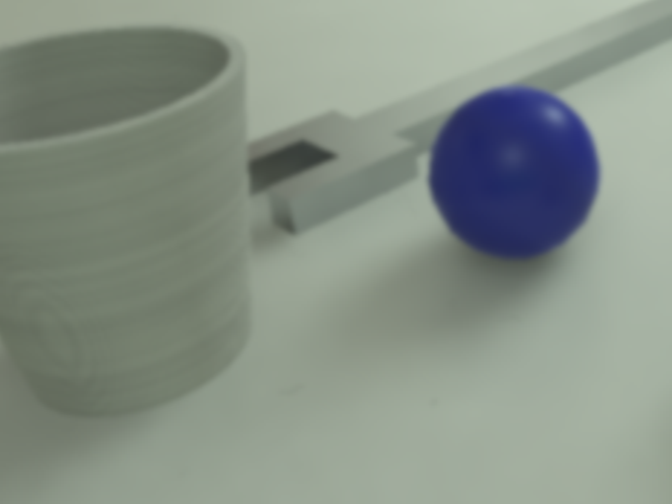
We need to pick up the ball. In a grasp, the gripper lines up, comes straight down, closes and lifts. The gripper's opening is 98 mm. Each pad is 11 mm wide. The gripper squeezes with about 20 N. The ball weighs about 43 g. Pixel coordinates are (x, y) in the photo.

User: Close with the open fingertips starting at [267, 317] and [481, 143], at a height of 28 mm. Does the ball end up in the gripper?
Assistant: No
